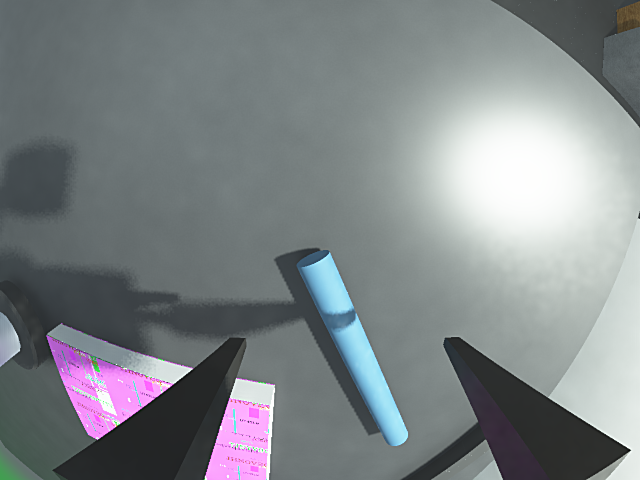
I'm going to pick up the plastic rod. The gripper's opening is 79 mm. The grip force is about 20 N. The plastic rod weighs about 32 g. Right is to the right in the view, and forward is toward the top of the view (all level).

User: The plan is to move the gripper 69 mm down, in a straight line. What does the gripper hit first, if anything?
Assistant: The table

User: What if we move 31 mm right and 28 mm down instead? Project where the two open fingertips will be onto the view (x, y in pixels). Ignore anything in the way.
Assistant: [326, 309] and [479, 305]
